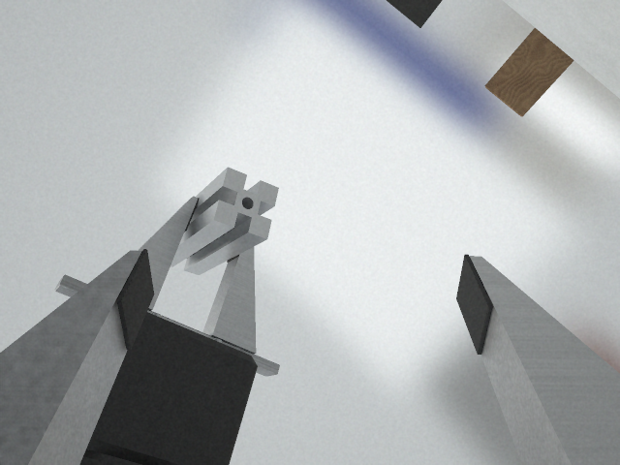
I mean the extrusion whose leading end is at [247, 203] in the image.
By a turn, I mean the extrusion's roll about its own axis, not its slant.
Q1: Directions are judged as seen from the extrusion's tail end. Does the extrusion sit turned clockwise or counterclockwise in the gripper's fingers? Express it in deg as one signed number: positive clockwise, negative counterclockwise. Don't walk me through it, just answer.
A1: 7.3
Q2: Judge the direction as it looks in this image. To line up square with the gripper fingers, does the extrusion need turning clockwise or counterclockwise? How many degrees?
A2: clockwise, 7.3°
